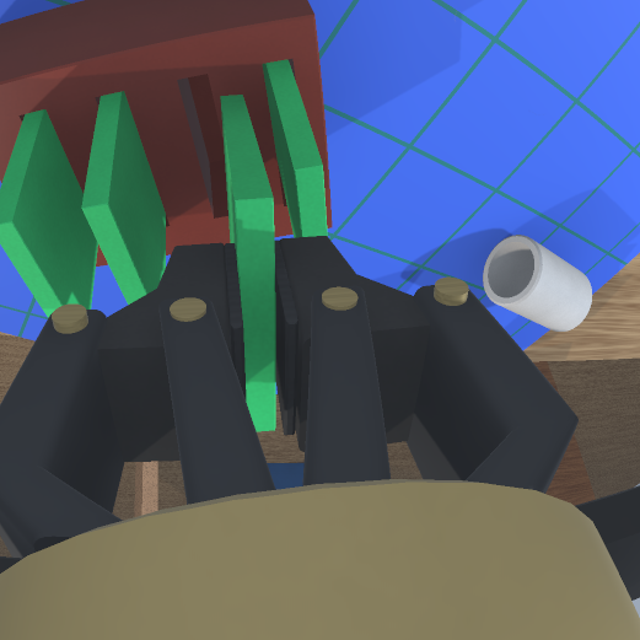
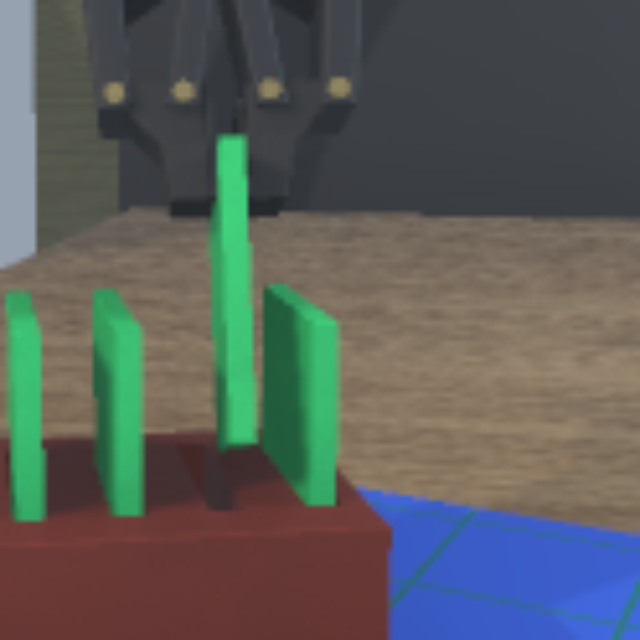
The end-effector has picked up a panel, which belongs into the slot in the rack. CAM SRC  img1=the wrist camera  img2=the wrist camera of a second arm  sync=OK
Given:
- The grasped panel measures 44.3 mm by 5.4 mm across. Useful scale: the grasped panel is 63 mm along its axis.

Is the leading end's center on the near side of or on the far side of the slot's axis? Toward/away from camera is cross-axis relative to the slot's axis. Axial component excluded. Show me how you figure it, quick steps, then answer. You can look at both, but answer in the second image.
The second image: leading end at [235, 446], slot at [207, 474]
The first image: leading end at [237, 181], slot at [211, 153]
Let g be the gap along the axis, d the offset away from the second image's camera, and s the offset to the right in the second image
s ≈ 6.1 mm
In the second image it looks 6.0 mm out along the axis: 0.95 g + 0.32 d = 6.0
In the first image it looks 7.6 mm out along the axis: 0.61 g - 0.79 d + 0.06 s = 7.6
Solving: g = 7.5 mm, d = -3.4 mm
Final answer: Near side
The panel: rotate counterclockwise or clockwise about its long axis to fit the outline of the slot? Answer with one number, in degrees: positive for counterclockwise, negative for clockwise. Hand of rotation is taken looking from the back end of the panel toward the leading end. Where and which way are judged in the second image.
7
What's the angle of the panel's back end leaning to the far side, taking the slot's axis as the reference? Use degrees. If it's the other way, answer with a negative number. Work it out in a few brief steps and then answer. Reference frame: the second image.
If it were straight, the panel would be seen about 73° from end-on
It's seen about 92° from end-on
Its back end leans 92 - 73 = 19° to the far side, so its leading end points to the near side
Final answer: 19
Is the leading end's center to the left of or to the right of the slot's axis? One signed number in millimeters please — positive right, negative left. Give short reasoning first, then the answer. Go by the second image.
Leading end at [235, 446], slot at [207, 474]
Gap along the axis ≈ 7.5 mm
Pushed straight in, it lands at [235, 480]
Its miss has a component of 27.9 px right
Scale that way ≈ 4.57 px/mm
Offset = 27.9 / 4.57 = 6.1 mm
Final answer: 6.1
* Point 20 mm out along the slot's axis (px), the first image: [215, 206]
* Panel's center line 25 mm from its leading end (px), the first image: [243, 224]
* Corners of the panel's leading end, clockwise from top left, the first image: [220, 95], [242, 94], [251, 258], [231, 259]
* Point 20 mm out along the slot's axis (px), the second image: [207, 386]
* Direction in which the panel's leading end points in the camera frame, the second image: [0.02, 0.98, -0.18]
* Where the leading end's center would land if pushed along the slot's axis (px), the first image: [234, 162]
